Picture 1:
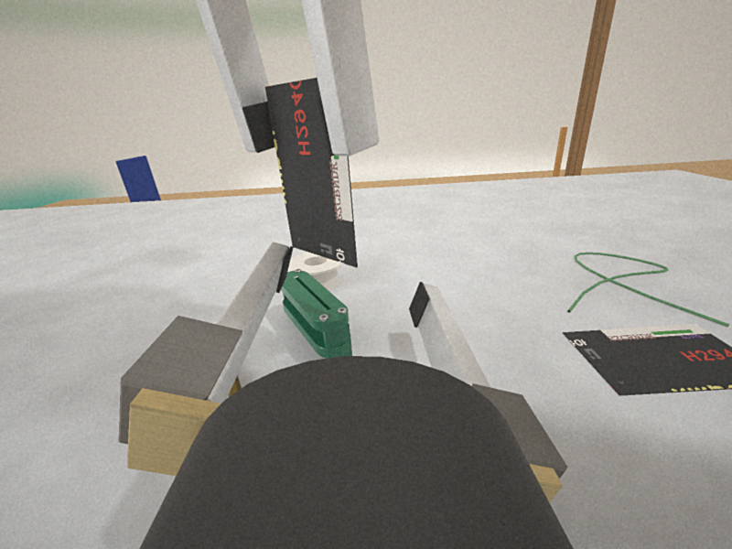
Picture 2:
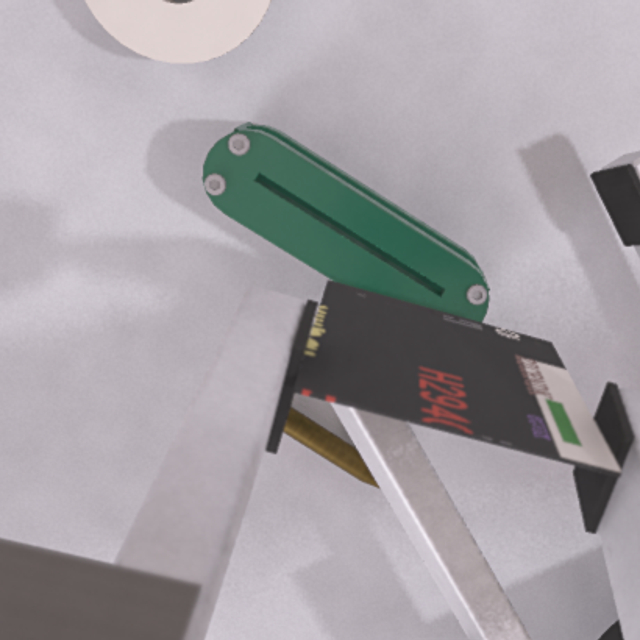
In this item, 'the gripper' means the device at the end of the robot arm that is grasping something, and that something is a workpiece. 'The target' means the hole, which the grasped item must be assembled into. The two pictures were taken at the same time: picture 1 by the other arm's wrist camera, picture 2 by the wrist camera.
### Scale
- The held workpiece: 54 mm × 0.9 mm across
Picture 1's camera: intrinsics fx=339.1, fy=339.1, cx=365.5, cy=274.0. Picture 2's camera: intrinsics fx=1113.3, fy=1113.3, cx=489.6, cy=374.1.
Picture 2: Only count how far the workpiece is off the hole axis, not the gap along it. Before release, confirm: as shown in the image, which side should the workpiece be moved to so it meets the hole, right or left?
Left
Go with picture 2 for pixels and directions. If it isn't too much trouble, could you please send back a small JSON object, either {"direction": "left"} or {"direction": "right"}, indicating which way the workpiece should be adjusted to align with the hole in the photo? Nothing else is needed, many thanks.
{"direction": "left"}
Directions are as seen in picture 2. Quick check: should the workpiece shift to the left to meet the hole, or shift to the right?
It should shift to the left.
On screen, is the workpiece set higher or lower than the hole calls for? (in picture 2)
lower
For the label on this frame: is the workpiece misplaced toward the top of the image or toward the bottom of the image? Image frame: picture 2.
Bottom
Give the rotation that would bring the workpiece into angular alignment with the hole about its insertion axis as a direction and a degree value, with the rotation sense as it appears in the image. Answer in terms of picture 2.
clockwise 17 deg
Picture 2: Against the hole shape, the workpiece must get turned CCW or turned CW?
CW
